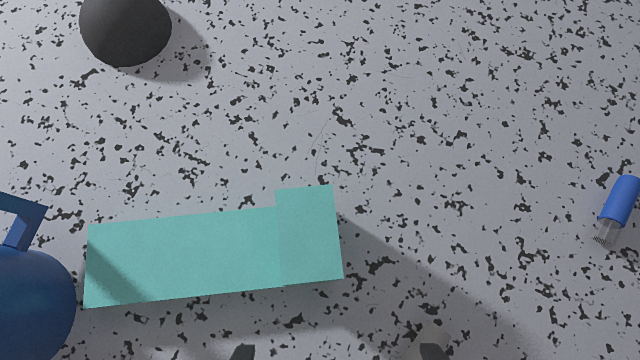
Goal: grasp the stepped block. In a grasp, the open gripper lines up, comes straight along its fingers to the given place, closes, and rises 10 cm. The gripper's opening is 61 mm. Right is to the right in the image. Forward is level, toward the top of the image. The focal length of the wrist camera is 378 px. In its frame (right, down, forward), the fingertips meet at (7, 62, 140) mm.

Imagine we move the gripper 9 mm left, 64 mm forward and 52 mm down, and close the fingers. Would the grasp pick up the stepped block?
Yes.

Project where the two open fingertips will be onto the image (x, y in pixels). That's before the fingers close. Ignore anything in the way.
(257, 207) and (369, 207)

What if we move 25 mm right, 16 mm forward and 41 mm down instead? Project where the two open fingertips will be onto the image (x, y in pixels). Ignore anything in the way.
(321, 300) and (445, 300)

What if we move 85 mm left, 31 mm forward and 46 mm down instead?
(100, 268) and (222, 267)

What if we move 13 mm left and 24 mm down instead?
(231, 340) and (373, 339)
